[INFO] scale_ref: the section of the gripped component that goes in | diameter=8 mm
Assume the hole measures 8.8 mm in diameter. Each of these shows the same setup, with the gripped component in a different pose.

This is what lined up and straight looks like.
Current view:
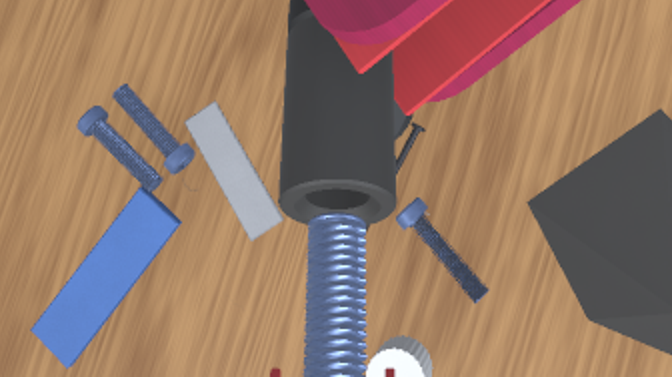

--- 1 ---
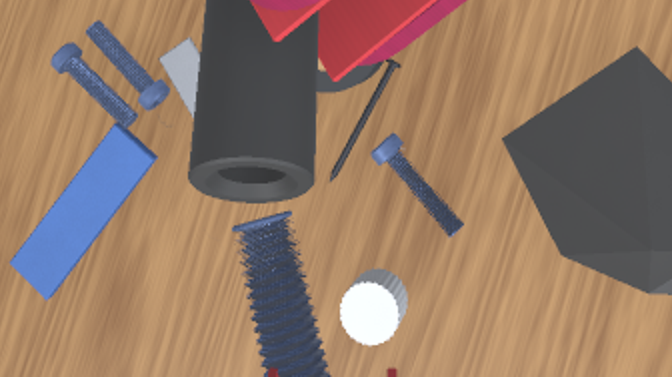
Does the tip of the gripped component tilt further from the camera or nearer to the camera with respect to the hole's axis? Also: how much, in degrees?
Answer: Nearer, 18 deg
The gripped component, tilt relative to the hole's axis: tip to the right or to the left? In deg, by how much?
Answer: Left, 17 deg
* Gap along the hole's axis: 4.4 mm

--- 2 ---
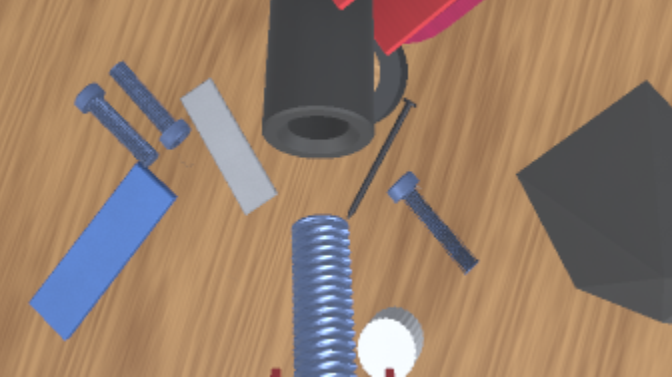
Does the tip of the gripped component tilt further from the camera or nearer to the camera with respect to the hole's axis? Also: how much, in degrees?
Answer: Further, 2 deg
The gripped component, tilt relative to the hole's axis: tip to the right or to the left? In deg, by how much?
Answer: Left, 3 deg
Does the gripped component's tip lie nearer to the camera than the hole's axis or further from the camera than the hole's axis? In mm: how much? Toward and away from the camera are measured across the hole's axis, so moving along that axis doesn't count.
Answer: Further, 1.3 mm
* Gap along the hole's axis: 12.4 mm

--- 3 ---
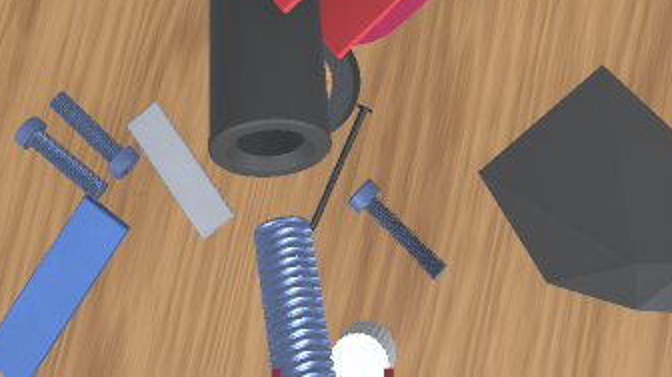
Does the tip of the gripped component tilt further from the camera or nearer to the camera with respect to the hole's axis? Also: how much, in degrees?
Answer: Further, 1 deg
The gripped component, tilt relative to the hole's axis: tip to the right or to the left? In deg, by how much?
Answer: Left, 6 deg
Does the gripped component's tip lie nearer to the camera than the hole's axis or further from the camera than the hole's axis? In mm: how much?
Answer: Further, 10.6 mm
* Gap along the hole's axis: 5.9 mm

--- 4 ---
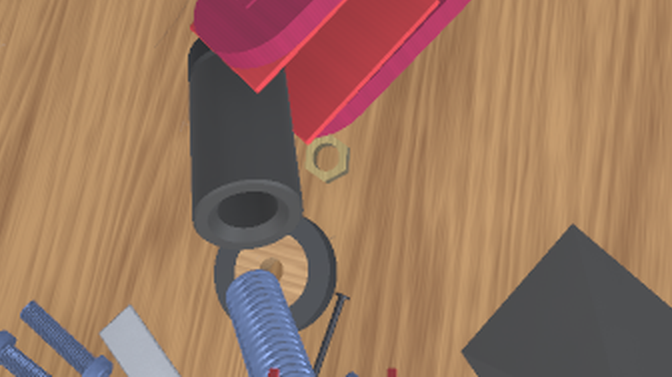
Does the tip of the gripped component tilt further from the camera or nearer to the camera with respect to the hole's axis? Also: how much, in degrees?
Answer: Further, 17 deg
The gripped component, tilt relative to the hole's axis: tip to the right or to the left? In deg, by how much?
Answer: Left, 10 deg
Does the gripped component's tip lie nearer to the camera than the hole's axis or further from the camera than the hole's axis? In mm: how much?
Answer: Further, 5.6 mm
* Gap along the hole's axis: 8.1 mm

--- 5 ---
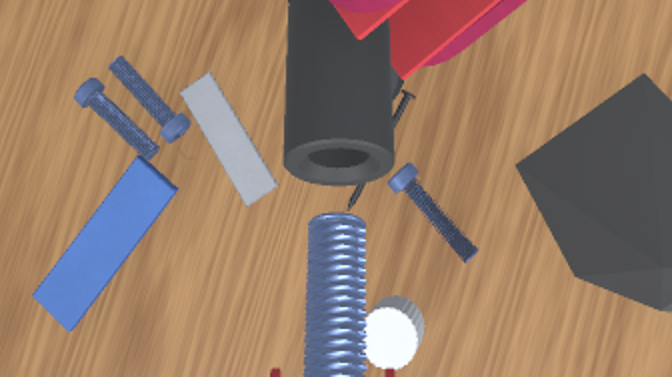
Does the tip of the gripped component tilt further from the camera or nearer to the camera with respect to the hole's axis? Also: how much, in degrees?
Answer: Further, 2 deg
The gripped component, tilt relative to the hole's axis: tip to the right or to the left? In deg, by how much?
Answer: Right, 1 deg
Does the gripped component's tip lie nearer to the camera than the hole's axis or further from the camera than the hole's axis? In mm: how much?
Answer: Nearer, 4.1 mm
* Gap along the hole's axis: 9.8 mm

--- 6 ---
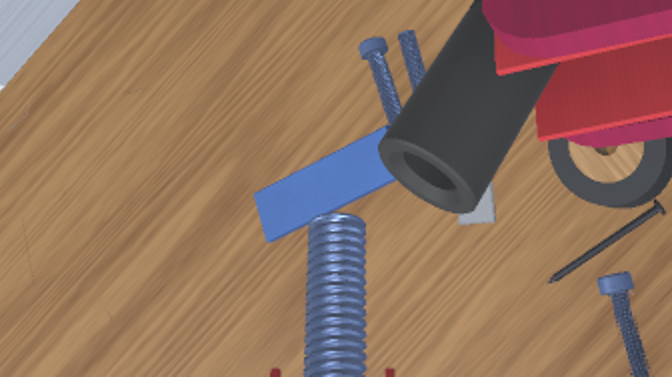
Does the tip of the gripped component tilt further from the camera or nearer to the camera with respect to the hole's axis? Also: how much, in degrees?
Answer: Further, 8 deg
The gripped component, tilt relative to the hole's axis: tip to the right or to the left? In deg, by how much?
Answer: Left, 32 deg
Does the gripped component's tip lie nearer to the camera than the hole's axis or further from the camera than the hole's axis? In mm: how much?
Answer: Nearer, 2.0 mm
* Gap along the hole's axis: 12.9 mm

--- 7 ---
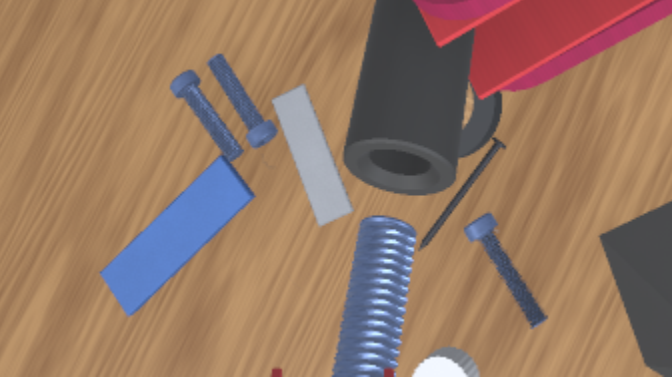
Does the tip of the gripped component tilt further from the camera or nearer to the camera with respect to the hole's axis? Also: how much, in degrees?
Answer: 0 deg
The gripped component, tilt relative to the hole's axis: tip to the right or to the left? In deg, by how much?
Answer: 0 deg
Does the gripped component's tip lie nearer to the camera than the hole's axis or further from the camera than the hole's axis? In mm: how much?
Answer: 0.0 mm
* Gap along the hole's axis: 8.3 mm
